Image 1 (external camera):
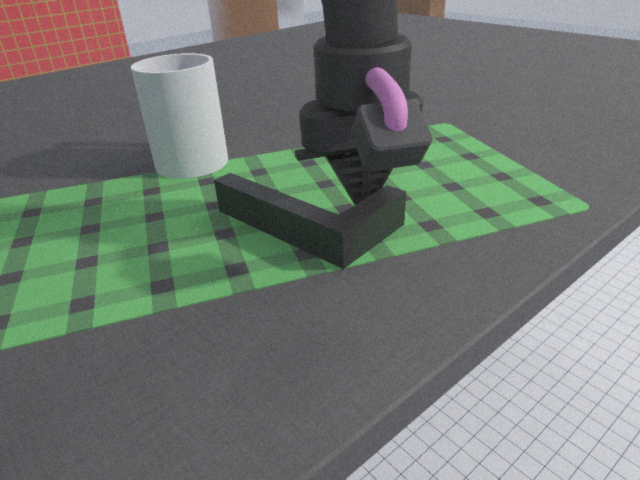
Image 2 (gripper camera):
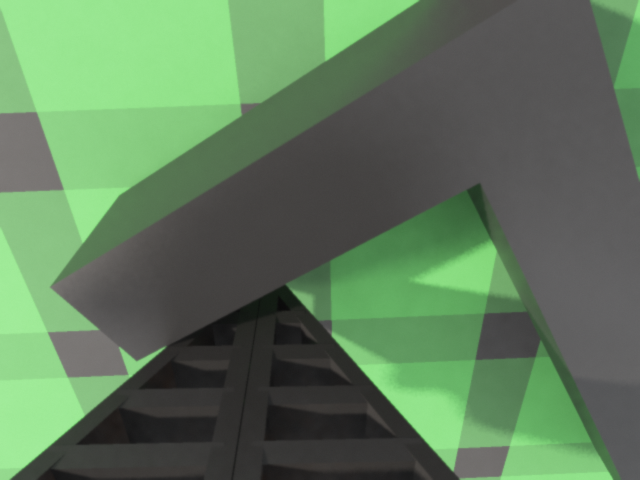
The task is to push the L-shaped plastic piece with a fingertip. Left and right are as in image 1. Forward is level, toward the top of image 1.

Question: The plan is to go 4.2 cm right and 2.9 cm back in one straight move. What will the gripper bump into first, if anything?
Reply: The L-shaped plastic piece
